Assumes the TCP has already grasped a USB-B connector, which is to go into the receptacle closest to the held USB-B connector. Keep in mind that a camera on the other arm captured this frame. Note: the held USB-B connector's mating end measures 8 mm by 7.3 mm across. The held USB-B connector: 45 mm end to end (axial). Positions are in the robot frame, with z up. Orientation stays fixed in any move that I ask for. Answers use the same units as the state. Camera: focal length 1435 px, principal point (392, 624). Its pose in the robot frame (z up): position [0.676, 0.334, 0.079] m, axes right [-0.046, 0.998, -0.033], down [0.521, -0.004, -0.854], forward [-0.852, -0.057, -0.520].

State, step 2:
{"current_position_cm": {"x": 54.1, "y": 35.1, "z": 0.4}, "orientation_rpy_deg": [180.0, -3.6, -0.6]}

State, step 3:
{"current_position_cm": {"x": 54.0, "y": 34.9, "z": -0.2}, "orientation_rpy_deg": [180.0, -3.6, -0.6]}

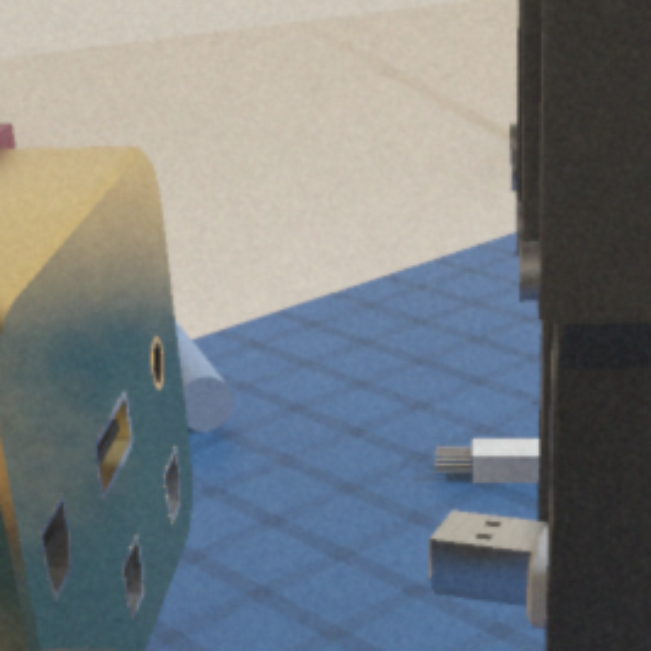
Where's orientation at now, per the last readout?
[180.0, -3.6, -0.6]
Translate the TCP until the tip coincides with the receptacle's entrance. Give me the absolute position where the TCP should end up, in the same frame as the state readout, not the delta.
{"x": 54.0, "y": 30.5, "z": -0.1}
